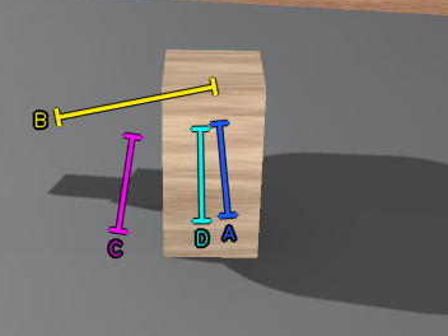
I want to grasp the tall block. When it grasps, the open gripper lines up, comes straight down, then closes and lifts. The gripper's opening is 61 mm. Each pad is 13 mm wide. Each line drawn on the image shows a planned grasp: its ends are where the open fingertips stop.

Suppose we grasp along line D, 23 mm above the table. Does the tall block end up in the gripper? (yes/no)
yes
